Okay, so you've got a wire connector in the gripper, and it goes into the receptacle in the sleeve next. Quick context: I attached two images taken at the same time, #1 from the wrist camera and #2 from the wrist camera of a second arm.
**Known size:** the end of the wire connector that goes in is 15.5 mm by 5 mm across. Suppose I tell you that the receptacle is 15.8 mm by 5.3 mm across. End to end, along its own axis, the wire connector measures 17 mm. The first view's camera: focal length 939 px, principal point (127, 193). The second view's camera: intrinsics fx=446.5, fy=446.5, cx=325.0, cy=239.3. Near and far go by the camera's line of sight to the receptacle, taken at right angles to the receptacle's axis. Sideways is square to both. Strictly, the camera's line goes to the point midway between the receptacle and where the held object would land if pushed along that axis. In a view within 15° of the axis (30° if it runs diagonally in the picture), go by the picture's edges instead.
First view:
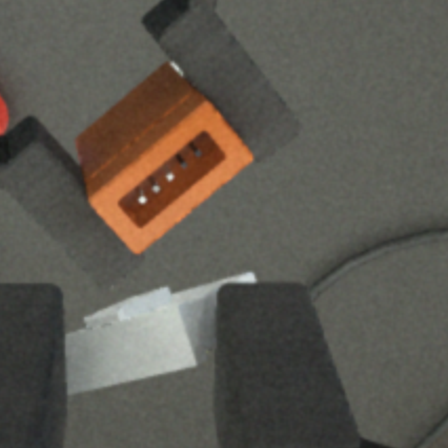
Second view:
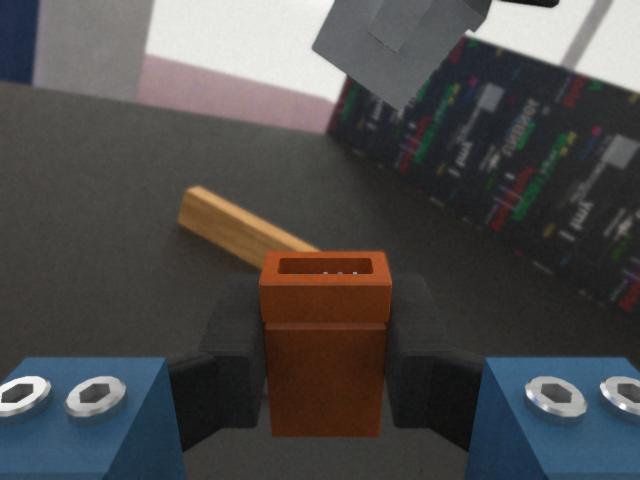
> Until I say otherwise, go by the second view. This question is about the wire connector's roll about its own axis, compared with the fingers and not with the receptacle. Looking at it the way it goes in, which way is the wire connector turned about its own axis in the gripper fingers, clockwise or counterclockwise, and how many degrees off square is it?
22° counterclockwise
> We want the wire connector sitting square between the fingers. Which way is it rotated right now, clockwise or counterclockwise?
Right now it's rotated counterclockwise, by 22°.
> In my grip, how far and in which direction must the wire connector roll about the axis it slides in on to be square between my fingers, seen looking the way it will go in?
22° clockwise
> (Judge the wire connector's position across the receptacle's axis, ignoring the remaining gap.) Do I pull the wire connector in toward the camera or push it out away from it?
Pull it in toward the camera, 3.8 mm.
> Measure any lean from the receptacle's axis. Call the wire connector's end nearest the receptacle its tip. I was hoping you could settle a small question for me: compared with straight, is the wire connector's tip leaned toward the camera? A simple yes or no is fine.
No
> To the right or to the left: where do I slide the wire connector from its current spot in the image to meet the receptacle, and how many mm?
To the left, 4.9 mm
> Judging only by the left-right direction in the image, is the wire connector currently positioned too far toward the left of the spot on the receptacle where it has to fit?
No
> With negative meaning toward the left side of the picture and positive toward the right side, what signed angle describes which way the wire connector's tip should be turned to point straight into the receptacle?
+26°
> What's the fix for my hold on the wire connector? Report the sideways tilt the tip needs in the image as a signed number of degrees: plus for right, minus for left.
26°
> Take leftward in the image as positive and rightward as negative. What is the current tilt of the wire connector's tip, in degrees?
26°
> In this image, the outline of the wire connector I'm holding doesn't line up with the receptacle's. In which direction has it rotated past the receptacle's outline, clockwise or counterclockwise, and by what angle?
Clockwise, 16°.
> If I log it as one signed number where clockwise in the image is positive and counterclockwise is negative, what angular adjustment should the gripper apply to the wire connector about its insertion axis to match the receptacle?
-16°
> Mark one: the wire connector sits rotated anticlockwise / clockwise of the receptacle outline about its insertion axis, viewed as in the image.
clockwise
